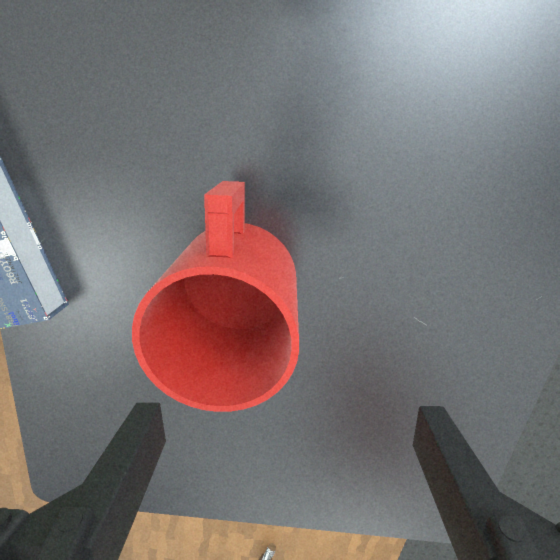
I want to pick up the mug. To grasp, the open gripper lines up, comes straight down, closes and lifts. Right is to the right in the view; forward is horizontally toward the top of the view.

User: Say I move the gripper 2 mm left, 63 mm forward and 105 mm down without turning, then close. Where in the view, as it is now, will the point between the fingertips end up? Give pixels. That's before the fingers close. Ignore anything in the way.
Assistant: (286, 175)

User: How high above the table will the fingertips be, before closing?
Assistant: 34 mm

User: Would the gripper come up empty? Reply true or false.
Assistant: true
